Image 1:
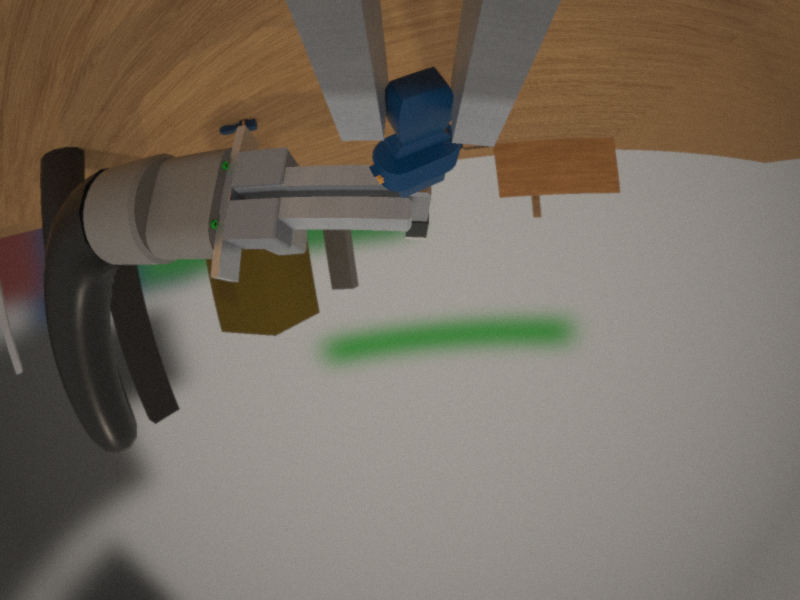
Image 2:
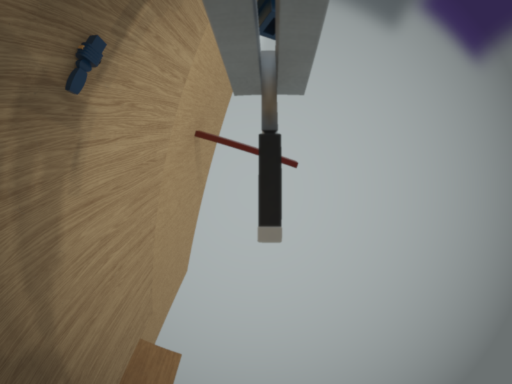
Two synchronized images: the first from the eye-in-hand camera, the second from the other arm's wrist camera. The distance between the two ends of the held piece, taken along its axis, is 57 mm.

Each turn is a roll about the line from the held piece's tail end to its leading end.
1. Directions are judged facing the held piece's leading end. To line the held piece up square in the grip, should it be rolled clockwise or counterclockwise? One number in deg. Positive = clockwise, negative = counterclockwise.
-29

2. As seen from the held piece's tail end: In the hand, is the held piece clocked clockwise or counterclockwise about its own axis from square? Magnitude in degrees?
29° counterclockwise

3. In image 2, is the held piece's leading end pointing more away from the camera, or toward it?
Toward

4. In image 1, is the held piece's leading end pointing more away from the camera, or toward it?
Away

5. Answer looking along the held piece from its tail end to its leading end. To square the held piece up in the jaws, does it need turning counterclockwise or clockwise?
Clockwise

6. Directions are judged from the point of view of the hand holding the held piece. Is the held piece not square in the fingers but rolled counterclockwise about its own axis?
Yes
